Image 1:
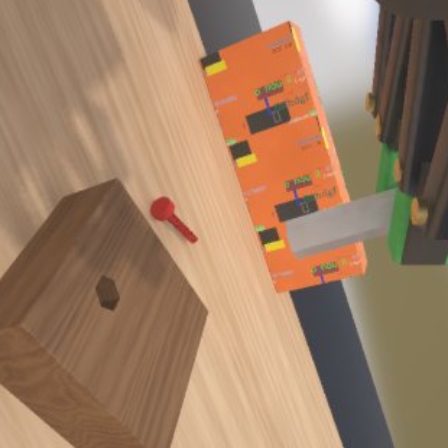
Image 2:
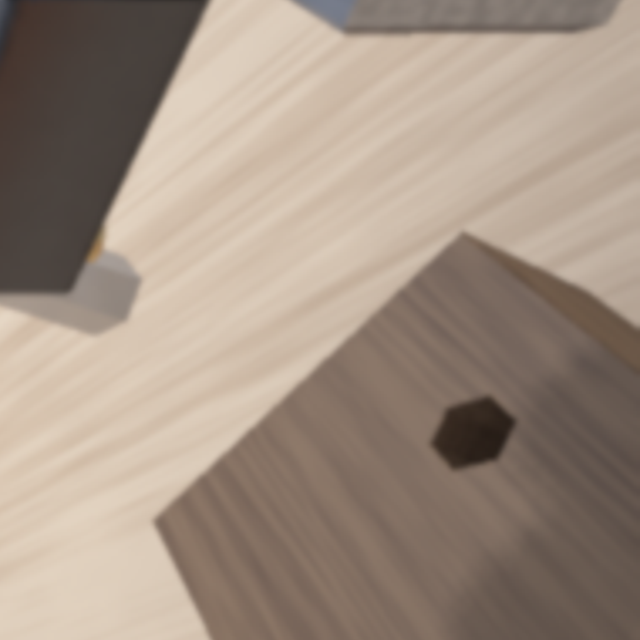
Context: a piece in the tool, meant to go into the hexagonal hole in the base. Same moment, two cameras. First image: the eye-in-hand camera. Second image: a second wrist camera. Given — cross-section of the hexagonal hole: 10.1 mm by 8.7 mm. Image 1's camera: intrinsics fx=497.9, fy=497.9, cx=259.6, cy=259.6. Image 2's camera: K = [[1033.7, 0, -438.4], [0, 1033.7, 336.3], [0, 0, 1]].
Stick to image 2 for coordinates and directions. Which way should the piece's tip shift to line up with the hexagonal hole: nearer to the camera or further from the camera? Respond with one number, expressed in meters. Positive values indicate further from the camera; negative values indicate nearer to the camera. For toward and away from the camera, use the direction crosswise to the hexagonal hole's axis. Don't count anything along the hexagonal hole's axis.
+0.003

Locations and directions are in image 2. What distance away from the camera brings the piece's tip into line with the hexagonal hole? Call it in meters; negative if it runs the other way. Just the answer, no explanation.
+0.003

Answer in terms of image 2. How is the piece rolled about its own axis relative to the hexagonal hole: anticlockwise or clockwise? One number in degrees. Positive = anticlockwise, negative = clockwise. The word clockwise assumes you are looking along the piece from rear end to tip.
-1

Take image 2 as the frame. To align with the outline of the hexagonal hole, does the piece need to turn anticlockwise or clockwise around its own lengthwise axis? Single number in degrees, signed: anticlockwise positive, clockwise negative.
+1

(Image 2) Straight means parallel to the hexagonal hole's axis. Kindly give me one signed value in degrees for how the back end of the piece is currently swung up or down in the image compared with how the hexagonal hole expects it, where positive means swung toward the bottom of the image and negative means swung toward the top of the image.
+5°

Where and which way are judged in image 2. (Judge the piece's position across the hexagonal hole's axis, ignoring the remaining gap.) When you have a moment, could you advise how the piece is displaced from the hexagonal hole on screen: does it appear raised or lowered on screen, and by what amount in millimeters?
Lowered, 3 mm

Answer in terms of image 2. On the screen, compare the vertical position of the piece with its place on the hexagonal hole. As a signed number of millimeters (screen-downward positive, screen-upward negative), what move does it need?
-3 mm

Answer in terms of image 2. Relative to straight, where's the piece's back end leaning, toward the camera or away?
It's leaning toward the camera.

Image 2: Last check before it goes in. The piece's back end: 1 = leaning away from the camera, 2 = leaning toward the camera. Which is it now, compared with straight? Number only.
2
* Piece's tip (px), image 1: [291, 240]
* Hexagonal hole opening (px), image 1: [108, 293]
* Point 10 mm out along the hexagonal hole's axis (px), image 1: [139, 285]
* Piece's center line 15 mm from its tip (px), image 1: [353, 222]
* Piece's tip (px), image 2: [109, 296]
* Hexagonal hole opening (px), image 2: [471, 432]
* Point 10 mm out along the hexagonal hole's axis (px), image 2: [402, 402]
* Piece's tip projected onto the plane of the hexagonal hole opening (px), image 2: [480, 462]
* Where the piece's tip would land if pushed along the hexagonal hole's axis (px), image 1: [116, 286]

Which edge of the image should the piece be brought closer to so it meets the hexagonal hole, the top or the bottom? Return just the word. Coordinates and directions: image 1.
bottom
